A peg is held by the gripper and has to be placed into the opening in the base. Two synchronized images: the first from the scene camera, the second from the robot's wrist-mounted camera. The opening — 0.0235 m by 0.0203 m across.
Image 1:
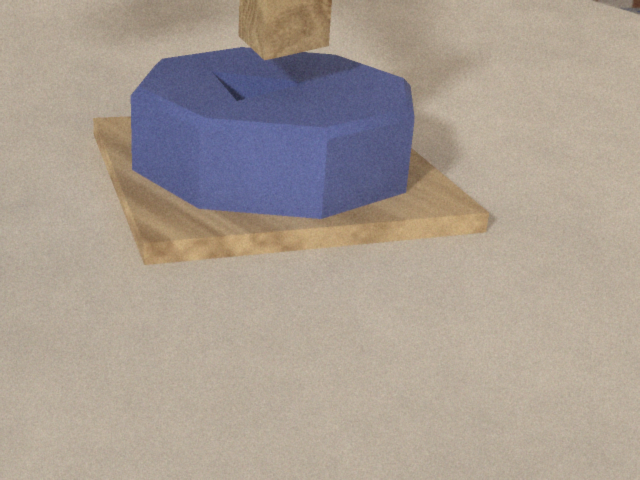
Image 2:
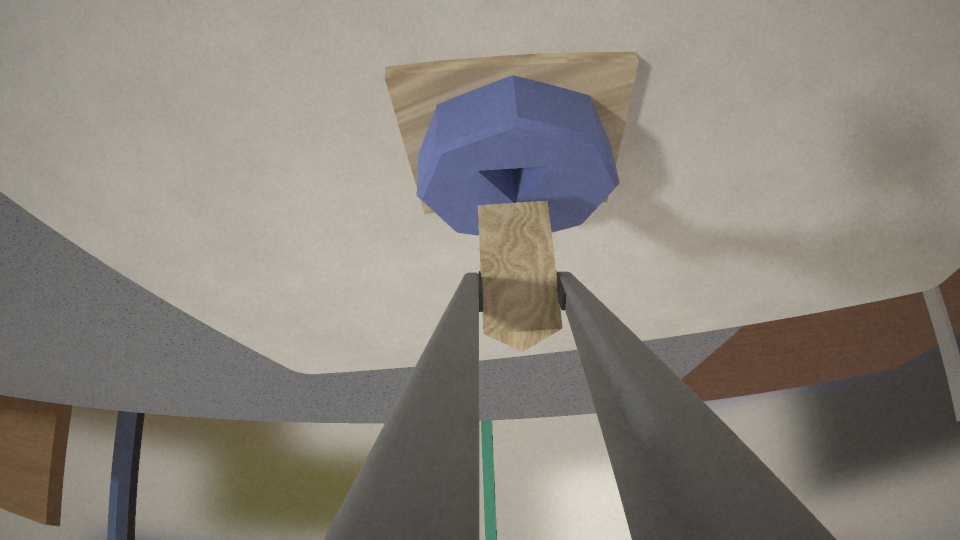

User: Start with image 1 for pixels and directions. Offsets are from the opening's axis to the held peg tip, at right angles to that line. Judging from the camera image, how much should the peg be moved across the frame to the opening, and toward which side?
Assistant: 5.4 mm toward the left
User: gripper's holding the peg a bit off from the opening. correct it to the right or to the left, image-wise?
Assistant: to the left
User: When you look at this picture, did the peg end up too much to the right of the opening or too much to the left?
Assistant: right
